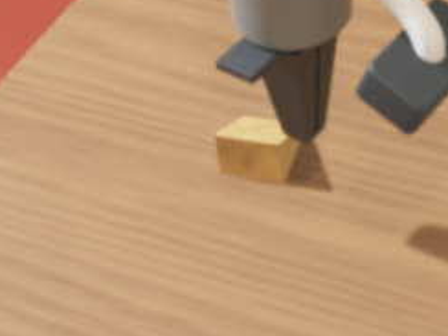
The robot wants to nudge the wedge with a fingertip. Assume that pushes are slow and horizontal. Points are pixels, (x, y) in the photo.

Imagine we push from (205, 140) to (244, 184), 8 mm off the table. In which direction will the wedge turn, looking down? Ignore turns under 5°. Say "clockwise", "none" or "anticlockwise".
anticlockwise
